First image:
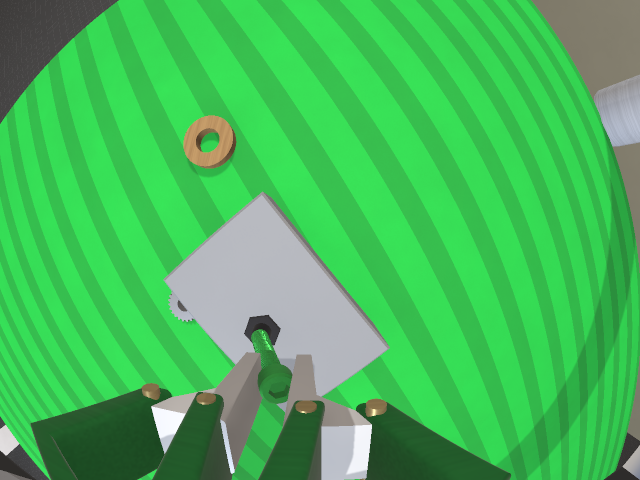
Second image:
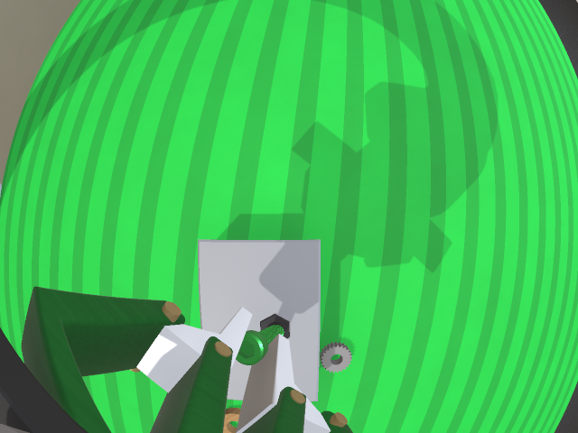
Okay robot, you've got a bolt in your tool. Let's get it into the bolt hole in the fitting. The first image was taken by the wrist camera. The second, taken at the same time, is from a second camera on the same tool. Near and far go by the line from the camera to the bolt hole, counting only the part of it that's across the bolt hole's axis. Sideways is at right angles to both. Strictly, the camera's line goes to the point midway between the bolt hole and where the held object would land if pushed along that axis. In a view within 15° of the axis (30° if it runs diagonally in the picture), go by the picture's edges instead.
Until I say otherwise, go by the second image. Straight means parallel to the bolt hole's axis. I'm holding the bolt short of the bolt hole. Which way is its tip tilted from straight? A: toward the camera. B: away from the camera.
B

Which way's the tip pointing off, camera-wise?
Away from the camera.

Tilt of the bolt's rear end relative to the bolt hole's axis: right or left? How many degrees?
Left, 13°

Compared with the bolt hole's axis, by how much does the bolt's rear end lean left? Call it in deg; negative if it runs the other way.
13
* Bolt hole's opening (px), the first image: [261, 332]
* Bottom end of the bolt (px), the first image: [259, 337]
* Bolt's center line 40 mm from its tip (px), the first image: [277, 384]
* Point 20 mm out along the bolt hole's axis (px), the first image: [255, 350]
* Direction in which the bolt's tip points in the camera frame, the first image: [-0.33, -0.09, 0.94]
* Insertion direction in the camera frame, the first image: [-0.06, -0.07, 1.00]
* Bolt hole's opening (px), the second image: [274, 330]
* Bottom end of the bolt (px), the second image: [276, 331]
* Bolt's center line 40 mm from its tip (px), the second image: [249, 347]
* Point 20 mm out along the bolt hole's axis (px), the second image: [272, 344]
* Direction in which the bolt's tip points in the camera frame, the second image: [0.20, 0.27, 0.94]
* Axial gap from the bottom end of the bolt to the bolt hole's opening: 3.6 mm
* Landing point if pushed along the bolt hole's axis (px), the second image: [276, 329]
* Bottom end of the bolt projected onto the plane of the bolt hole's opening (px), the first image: [260, 334]
